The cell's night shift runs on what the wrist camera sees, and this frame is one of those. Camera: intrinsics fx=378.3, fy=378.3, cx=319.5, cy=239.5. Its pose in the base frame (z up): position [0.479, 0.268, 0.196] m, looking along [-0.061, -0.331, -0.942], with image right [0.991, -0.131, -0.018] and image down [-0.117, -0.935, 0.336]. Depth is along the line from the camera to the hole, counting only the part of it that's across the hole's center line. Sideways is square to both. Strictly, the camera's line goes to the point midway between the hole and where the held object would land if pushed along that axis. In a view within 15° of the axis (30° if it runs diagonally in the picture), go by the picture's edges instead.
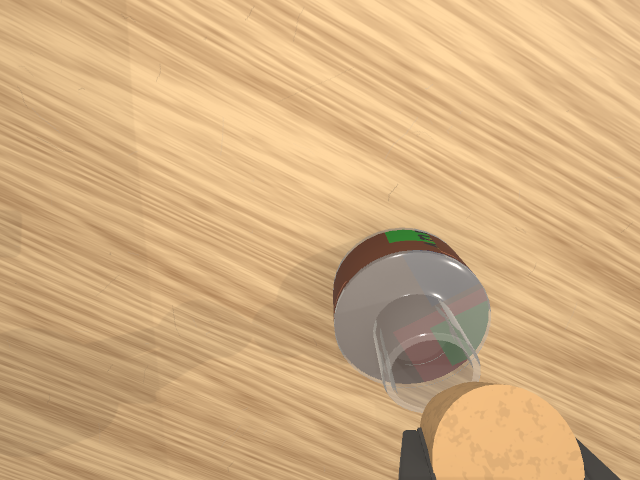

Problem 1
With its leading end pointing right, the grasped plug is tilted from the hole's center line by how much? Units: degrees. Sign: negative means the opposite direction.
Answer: -13
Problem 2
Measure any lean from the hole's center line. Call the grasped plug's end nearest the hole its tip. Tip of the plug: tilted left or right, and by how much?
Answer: Left by 13°
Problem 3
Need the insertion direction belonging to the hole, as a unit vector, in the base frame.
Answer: [0.00, 0.00, -1.00]
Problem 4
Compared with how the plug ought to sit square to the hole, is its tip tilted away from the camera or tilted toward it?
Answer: Away from the camera
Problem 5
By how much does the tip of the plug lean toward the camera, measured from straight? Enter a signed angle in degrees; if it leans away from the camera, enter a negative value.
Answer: -32°
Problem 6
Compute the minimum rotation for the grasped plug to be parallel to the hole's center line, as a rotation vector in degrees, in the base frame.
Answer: [34, -4, 0]
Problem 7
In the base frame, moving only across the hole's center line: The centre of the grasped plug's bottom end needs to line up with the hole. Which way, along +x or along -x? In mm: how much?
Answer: -x, 0.7 mm
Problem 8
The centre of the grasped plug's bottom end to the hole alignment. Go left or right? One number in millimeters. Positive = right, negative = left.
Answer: -2.5
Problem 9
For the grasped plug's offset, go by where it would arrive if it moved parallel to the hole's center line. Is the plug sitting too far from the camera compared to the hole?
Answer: No
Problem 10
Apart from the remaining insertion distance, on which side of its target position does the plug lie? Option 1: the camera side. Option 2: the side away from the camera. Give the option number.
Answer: 1
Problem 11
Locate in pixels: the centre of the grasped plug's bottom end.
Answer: x=461, y=432
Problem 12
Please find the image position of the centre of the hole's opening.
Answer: x=431, y=375
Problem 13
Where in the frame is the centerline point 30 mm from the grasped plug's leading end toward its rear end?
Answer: x=507, y=463
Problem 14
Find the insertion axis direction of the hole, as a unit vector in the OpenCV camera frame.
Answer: [0.02, -0.34, 0.94]
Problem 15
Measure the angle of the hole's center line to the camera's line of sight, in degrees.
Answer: 41°
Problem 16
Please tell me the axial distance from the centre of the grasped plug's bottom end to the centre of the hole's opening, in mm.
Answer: 33.9 mm
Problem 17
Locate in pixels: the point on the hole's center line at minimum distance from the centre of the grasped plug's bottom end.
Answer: x=459, y=449
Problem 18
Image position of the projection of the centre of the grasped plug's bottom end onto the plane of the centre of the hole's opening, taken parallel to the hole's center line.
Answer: x=432, y=360
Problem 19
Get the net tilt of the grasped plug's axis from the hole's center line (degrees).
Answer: 34°
